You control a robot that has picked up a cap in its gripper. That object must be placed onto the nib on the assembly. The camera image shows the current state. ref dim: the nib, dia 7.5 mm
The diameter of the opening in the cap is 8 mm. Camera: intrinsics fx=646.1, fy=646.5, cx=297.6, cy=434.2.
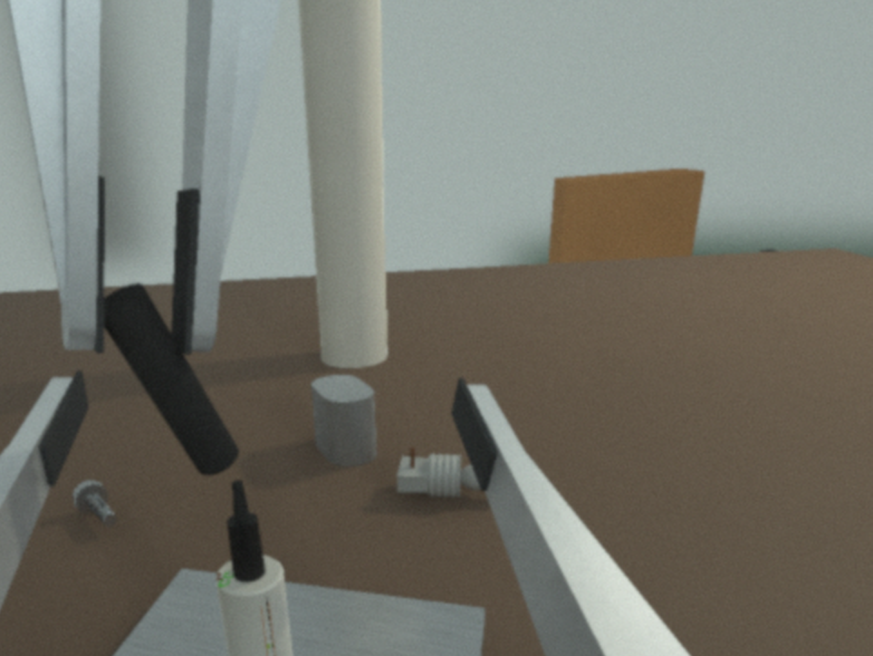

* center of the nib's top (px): (237, 482)
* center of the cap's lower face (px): (218, 460)
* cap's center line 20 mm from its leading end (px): (174, 388)
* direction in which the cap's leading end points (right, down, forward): [0.37, 0.73, 0.57]
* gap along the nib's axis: 2.8 mm
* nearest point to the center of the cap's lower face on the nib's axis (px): (235, 470)
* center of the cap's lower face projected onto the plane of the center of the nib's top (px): (220, 471)
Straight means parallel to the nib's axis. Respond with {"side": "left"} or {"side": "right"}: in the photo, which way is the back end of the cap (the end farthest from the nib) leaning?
{"side": "left"}
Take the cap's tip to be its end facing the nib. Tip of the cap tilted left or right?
Right
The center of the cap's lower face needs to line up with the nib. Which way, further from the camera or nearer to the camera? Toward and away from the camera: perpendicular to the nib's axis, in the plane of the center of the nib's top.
nearer
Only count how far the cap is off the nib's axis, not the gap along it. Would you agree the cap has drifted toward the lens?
No
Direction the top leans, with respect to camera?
Toward the camera.
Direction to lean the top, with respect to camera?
Away from the camera.
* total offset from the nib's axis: 7.2 mm
